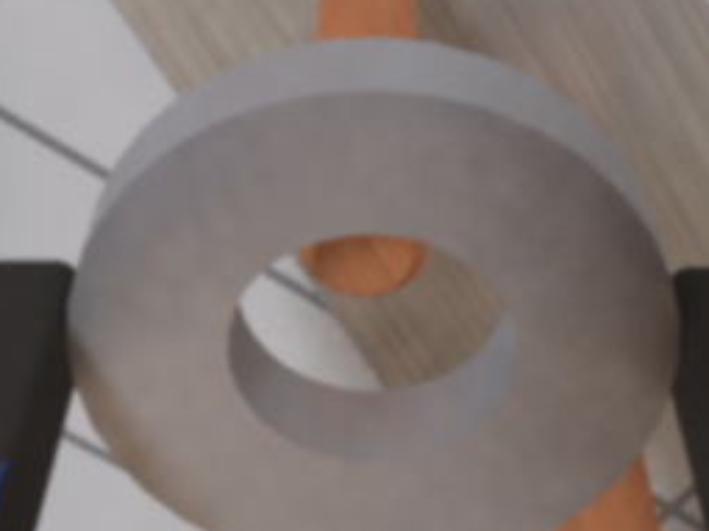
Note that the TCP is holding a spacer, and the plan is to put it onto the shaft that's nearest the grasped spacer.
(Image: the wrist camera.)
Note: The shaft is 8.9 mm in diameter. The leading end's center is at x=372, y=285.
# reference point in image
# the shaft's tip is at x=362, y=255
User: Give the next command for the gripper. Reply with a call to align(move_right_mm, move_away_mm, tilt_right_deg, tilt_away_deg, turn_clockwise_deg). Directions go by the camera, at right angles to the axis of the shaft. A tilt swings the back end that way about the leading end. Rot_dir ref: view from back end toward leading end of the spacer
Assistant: align(-0.7, -0.6, 0, 0, 0)
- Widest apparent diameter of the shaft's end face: 99 px
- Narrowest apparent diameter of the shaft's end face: 80 px
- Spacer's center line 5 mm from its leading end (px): x=371, y=336
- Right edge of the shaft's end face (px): x=412, y=256
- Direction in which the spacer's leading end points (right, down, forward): [0.02, -0.40, 0.92]
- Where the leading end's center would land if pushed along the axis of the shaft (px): x=372, y=262
